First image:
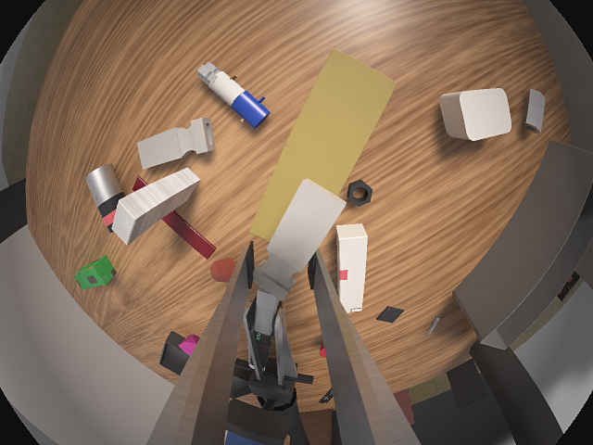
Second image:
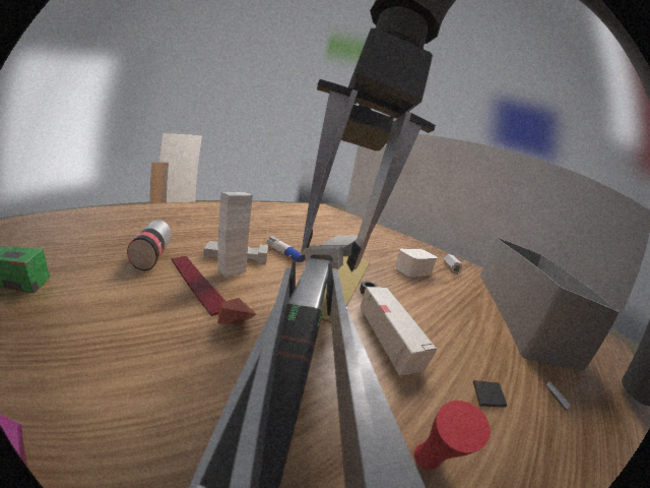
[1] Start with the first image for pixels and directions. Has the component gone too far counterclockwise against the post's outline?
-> No
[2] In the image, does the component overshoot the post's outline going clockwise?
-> Yes.
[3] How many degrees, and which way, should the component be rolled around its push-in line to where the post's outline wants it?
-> 10° counterclockwise.
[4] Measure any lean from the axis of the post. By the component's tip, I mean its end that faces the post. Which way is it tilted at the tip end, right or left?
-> left
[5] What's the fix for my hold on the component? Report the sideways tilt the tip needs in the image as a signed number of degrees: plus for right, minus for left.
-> 16°
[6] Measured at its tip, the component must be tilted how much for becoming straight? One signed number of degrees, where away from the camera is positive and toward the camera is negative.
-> +3°
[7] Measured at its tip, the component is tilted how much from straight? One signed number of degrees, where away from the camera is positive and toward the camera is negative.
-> -3°
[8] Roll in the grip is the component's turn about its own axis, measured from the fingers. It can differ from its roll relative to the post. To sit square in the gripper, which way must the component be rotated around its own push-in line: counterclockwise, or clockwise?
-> It must be rotated counterclockwise, by 24 degrees.
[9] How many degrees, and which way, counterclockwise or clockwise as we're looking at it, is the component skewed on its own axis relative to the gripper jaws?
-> 24 degrees clockwise
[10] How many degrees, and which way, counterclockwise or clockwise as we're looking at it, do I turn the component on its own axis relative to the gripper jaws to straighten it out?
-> 24 degrees counterclockwise
